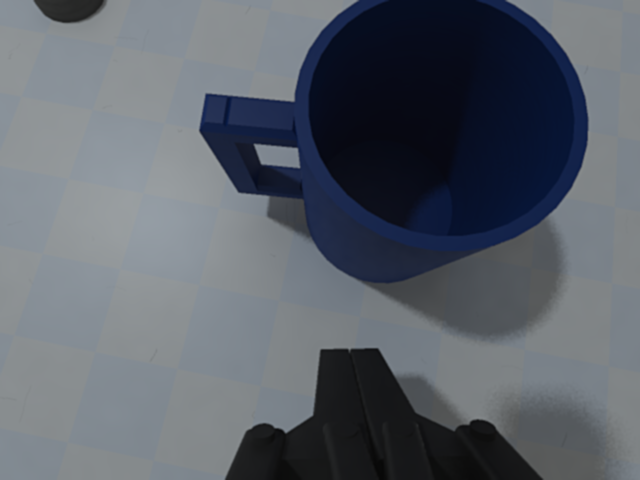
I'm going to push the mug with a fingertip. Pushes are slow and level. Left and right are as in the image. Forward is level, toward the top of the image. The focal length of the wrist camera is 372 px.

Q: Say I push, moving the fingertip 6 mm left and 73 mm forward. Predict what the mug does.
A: It slides, and turns clockwise by about 30° (seen from above).

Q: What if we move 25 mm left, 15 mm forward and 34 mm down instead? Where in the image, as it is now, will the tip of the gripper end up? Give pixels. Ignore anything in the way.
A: (281, 329)

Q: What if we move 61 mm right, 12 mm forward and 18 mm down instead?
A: (512, 340)
